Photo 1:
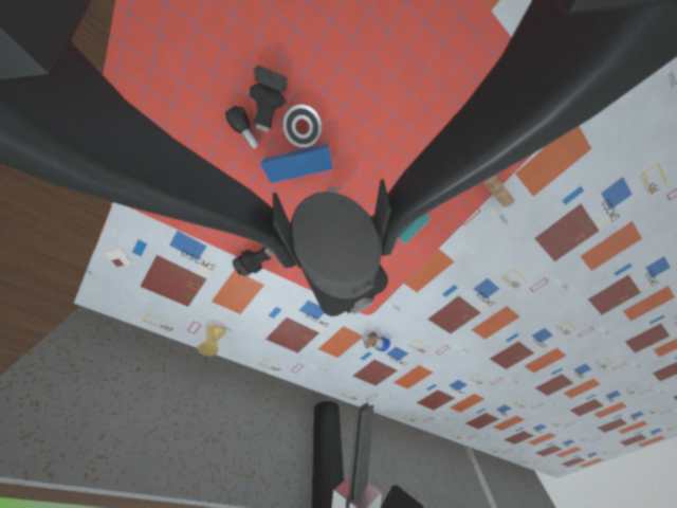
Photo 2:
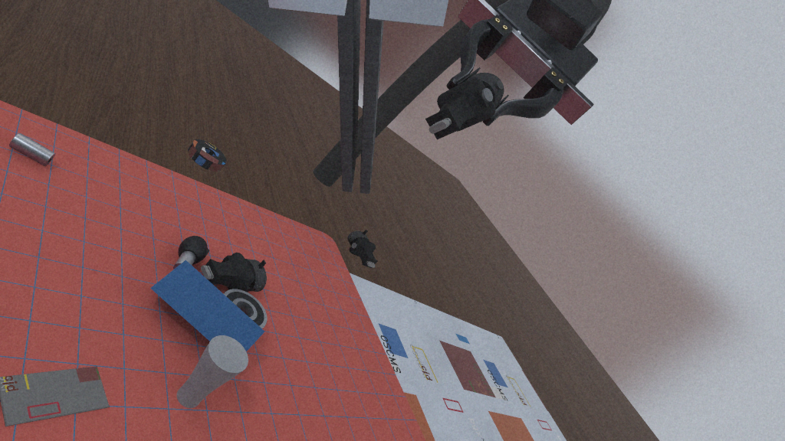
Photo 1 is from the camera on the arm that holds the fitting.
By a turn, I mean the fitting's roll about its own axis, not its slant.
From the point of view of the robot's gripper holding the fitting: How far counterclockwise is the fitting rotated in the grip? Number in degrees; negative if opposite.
21

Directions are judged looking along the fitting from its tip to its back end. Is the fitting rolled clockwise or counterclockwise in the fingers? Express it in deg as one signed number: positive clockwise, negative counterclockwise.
21

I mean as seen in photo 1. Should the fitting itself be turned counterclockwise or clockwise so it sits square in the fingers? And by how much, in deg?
21° clockwise

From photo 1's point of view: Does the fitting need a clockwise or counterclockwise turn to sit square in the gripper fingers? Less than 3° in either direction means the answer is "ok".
Clockwise
